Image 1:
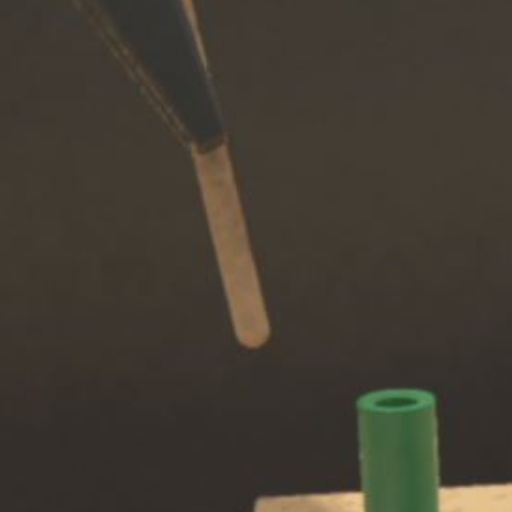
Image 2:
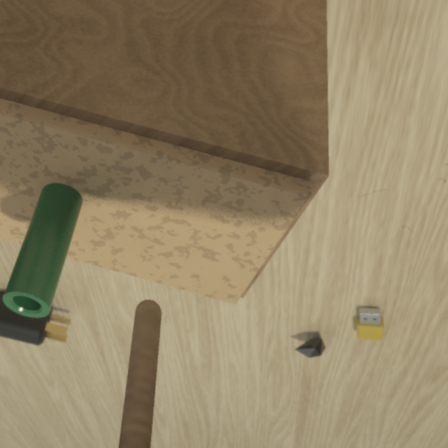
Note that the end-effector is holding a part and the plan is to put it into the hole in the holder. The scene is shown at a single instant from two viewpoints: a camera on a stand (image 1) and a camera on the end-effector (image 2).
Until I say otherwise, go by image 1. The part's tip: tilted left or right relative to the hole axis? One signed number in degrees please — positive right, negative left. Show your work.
Tip at (256, 346)
30 mm back along its center line: (216, 182)
If it were straight, that would be at (245, 179)
The difference has a component of 28.7 px left
At about 5.75 px/mm, that's 28.7 / 5.75 = 5.0 mm
Its rear end leans asin(5.0 / 30) = 10° that way, so its tip points right
Answer: 10

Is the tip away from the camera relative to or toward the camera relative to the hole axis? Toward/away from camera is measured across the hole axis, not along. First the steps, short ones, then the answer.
Image 1: tip at (256, 346), hole at (396, 400)
Image 2: tip at (149, 302), hole at (26, 305)
Let g be the gap along the axis, d the offset away from image 1's camera, and s the offset to the right in image 1
s ≈ -23.3 mm
In image 1 it looks 10.9 mm out along the axis: 0.96 g + 0.28 d + 0.01 s = 10.9
In image 2 it looks 26.1 mm across the axis (right is positive): 0.99 d + 0.13 s = 26.1
Solving: g = 3.0 mm, d = 29.4 mm
Answer: away

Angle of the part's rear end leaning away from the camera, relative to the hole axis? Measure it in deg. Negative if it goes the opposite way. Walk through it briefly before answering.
If it were straight, the part would be seen about 76° from end-on
It's seen about 79° from end-on
Its rear end leans 79 - 76 = 3° away from the camera, so its tip points toward the camera
Answer: 3
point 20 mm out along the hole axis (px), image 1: (389, 282)
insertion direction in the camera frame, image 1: [0.04, 0.97, 0.23]
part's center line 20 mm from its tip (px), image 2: (141, 381)
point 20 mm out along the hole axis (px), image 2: (2, 377)
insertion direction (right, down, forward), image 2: [0.24, -0.74, 0.63]
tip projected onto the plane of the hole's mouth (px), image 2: (151, 290)
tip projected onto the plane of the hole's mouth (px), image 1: (257, 363)

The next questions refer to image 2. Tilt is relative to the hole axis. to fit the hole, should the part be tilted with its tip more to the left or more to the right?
right

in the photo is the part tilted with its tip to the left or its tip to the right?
left

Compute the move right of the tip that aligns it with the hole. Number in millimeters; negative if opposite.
-28.6
